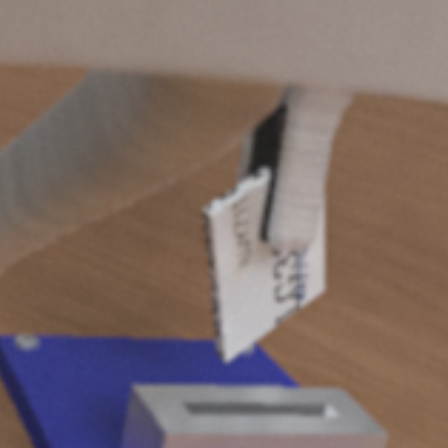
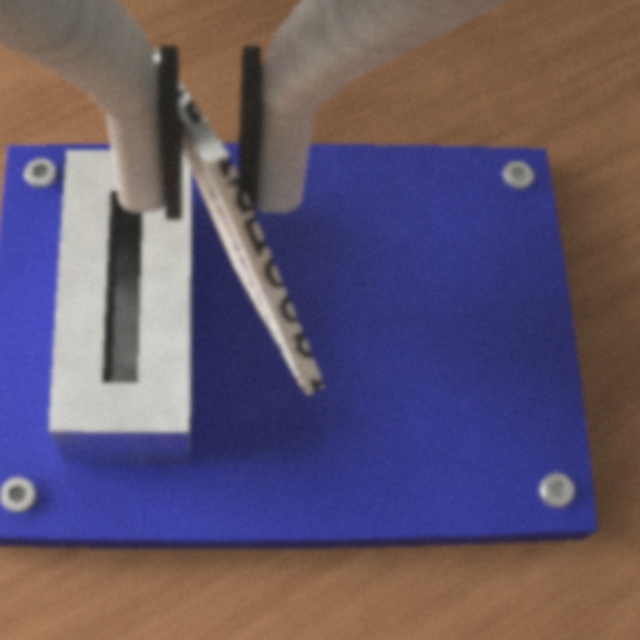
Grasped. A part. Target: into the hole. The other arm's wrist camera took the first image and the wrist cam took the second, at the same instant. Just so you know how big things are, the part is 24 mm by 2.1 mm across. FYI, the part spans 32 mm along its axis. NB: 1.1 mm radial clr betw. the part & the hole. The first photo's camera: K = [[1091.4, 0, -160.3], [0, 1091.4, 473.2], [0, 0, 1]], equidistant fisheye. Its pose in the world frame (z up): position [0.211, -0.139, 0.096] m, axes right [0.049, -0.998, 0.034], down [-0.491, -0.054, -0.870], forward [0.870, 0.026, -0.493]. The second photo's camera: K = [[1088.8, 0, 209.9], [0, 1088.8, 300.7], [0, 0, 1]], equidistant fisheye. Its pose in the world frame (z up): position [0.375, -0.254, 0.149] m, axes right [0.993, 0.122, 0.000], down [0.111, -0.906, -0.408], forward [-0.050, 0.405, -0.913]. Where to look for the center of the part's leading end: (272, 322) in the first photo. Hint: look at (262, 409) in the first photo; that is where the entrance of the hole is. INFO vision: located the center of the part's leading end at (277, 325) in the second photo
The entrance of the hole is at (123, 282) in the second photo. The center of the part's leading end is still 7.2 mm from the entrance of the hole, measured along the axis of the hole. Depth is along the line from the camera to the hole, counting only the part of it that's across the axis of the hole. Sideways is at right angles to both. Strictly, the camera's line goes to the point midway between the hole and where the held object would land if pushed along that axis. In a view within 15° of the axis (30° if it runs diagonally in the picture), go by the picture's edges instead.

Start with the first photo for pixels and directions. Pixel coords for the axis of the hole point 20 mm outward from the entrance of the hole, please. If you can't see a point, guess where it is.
(287, 287)
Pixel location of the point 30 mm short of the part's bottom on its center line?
(265, 184)
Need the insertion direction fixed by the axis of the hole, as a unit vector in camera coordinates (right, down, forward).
[-0.03, 0.87, 0.49]
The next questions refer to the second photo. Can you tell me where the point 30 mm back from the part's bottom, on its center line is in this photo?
(187, 115)
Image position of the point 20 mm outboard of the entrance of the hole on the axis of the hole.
(110, 203)
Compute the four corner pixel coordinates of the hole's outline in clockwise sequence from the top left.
(110, 190), (143, 189), (138, 383), (101, 383)
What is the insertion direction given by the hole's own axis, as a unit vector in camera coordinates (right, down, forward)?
[0.00, 0.41, 0.91]
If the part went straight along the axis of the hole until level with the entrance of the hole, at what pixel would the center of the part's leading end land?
(274, 348)
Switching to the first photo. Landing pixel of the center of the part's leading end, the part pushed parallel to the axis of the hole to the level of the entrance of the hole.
(264, 361)
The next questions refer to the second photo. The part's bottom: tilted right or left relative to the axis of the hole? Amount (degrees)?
Right, 19 deg
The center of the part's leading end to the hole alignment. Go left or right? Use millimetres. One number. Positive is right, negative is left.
-18
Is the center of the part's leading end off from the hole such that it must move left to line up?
Yes
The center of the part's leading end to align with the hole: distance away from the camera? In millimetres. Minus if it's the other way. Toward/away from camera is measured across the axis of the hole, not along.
9
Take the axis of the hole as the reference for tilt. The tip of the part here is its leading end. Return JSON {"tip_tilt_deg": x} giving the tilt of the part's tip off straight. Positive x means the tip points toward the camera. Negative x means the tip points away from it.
{"tip_tilt_deg": 23}
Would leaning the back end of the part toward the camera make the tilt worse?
No
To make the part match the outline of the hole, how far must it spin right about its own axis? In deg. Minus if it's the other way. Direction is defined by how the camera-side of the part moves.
-22
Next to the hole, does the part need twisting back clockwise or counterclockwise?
clockwise
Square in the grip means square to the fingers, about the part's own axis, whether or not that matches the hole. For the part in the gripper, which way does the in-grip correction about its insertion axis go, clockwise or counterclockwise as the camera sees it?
clockwise
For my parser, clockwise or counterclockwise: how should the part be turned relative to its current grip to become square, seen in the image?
clockwise
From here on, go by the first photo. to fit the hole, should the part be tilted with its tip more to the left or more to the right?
left
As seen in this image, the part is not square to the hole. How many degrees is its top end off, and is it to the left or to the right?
9 degrees, to the left
